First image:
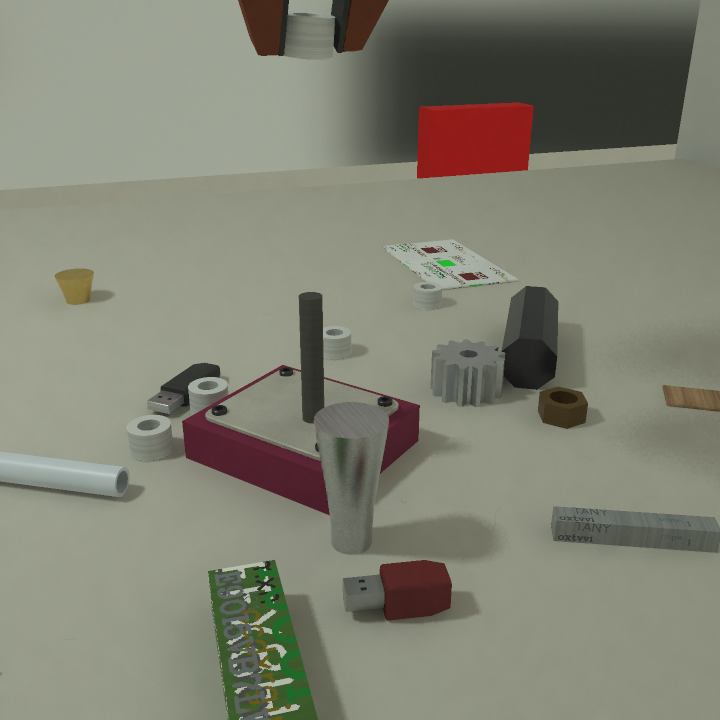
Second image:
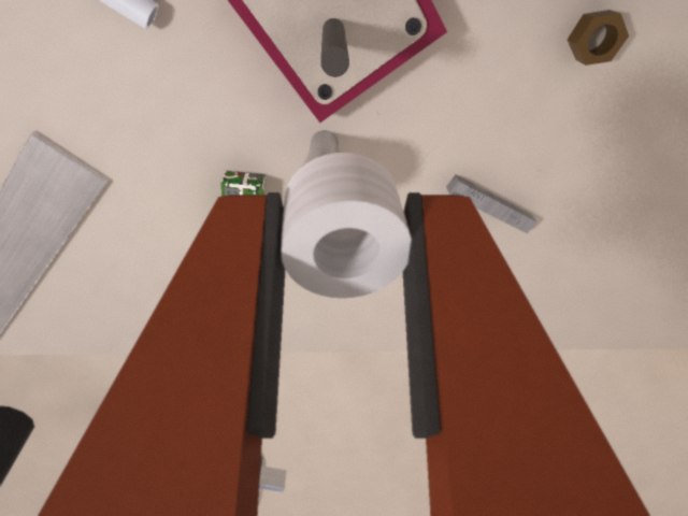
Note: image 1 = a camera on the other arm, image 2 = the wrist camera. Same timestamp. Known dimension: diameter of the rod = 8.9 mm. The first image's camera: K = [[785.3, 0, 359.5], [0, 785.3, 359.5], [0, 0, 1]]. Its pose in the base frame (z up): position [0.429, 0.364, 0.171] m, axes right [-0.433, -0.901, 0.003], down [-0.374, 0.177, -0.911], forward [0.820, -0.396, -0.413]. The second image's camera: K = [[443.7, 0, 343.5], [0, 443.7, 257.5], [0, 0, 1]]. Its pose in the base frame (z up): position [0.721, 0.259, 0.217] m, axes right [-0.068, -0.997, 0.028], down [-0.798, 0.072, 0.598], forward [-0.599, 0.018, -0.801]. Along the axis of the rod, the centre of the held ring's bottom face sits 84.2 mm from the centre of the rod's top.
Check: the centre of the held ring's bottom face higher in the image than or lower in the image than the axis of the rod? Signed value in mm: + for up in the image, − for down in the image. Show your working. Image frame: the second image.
Leading end at x=341, y=202, rod at x=335, y=62
Gap along the axis ≈ 84.2 mm
Pushed straight on, it lands at x=334, y=66
Its miss has a component of 4.7 px down in the image
Scale that way ≈ 3.44 px/mm
Offset = 4.7 / 3.44 = 1.4 mm
Final answer: -1.4

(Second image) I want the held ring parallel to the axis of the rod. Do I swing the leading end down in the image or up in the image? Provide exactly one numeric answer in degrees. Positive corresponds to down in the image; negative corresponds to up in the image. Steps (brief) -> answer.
Leading end at x=341, y=202
10 mm back along its center line: x=345, y=243
If it were straight, that would be at x=342, y=238
The difference has a component of 6.1 px down in the image
At about 5.88 px/mm, that's 6.1 / 5.88 = 1.0 mm
Its tail end leans asin(1.0 / 10) = 6° that way, so its leading end points up in the image
Final answer: 6

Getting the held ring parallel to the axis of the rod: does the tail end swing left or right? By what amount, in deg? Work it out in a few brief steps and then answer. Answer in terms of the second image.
Leading end at x=341, y=202
10 mm back along its center line: x=345, y=243
If it were straight, that would be at x=342, y=238
The difference has a component of 3.0 px right
At about 7.13 px/mm, that's 3.0 / 7.13 = 0.4 mm
Its tail end leans asin(0.4 / 10) = 2° that way, so its leading end points left
Final answer: left, 2°

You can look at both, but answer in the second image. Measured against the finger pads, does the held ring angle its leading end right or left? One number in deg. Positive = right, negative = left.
-4
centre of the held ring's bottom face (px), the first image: x=305, y=55
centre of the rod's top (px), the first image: x=310, y=295
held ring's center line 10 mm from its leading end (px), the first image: x=307, y=22
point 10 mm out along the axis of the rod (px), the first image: x=309, y=270
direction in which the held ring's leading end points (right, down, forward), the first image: [-0.08, 0.87, 0.48]
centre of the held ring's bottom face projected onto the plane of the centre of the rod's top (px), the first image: x=311, y=297

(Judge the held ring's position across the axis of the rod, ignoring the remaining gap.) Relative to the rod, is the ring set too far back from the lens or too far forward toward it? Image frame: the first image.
Too far forward toward the lens, 1.3 mm.
